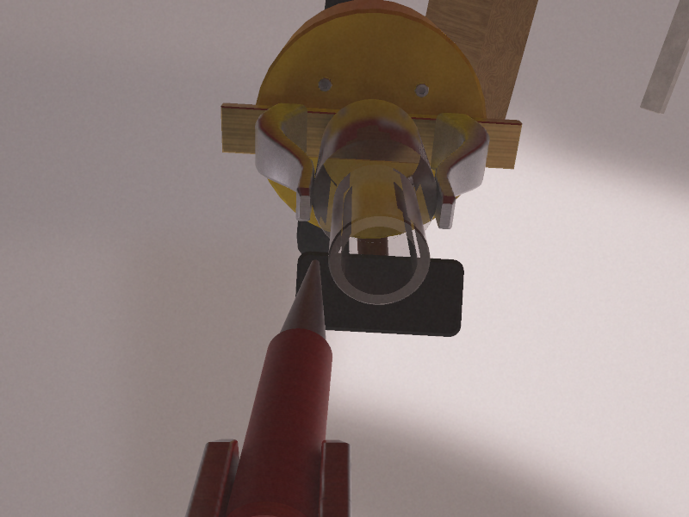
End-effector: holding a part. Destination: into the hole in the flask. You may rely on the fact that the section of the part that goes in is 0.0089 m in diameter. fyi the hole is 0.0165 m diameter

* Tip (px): [315, 263]
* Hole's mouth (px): [379, 261]
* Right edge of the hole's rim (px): [417, 262]
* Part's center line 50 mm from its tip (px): [287, 428]
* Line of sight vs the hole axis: 27 degrees
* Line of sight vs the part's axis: 28 degrees
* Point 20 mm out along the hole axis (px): [382, 310]
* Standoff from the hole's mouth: 2 mm
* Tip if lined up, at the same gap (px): [379, 266]
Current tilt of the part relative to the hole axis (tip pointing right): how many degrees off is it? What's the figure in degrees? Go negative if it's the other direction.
1
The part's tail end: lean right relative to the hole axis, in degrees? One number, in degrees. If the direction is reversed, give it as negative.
-1
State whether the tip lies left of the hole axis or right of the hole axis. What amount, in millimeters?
Left, 14 mm
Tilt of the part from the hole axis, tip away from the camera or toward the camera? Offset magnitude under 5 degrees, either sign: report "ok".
ok
